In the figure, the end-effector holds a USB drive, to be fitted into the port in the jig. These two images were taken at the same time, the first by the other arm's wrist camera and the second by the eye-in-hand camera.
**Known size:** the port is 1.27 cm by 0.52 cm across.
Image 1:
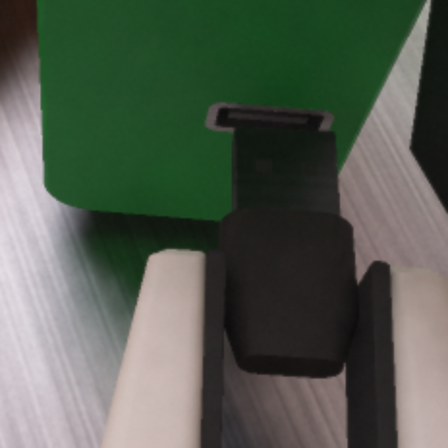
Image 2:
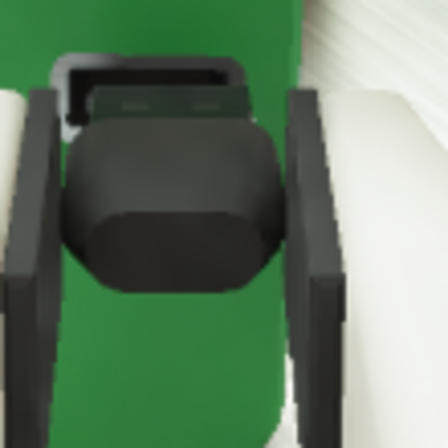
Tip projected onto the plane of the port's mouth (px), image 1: [282, 122]
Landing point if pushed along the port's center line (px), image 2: [170, 102]
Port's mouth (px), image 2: [148, 99]
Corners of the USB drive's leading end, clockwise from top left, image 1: [235, 123], [335, 129], [329, 150], [231, 144]

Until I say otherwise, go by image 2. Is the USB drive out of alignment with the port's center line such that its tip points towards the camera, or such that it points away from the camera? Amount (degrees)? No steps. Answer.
Away, 7.1 deg

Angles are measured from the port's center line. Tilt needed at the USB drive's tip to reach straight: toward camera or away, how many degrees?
Toward, 7.1°
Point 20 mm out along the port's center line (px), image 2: [145, 219]
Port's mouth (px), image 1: [268, 120]
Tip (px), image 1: [282, 137]
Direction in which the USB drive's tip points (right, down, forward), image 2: [-0.01, -0.15, 0.99]
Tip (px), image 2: [170, 113]
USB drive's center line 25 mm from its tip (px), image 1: [288, 329]

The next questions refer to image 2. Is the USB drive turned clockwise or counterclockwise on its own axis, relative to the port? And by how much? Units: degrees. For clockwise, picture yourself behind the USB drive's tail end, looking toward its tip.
Counterclockwise, 1.4 deg
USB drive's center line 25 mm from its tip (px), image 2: [174, 228]
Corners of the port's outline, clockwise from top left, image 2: [66, 66], [231, 70], [229, 132], [66, 128]
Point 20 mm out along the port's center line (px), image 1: [267, 277]
